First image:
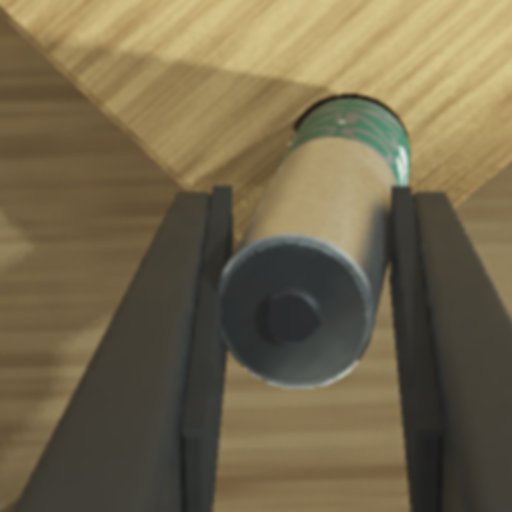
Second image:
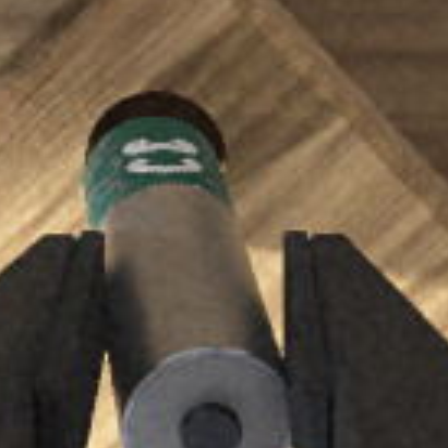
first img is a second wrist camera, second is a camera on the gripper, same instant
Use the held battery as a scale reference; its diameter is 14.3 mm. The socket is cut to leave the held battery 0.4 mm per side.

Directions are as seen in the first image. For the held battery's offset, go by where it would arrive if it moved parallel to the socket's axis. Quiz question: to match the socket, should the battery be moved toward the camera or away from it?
Away from it

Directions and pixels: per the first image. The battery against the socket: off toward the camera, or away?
toward the camera

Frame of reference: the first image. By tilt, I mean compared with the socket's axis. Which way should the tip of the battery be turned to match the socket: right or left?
Left

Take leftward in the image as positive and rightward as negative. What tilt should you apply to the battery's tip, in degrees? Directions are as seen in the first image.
6.8°

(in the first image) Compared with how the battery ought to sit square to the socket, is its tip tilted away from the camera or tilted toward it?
Away from the camera

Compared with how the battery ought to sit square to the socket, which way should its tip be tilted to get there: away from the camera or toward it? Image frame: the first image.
Toward it
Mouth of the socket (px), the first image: (348, 149)
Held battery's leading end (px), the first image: (351, 155)
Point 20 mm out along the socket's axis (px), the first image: (352, 229)
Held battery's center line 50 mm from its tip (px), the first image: (293, 313)
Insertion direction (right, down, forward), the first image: [0.00, -0.30, 0.95]
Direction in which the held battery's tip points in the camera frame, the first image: [0.13, -0.13, 0.98]
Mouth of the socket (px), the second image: (155, 160)
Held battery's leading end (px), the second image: (151, 177)
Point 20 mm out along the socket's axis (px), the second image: (147, 207)
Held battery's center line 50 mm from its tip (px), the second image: (209, 427)
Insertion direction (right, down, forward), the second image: [0.00, -0.28, 0.96]
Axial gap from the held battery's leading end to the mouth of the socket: 4 mm
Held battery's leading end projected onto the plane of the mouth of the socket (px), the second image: (153, 169)
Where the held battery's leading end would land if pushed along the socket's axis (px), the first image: (351, 142)

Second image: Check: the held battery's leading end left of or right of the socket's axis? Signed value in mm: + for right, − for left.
0
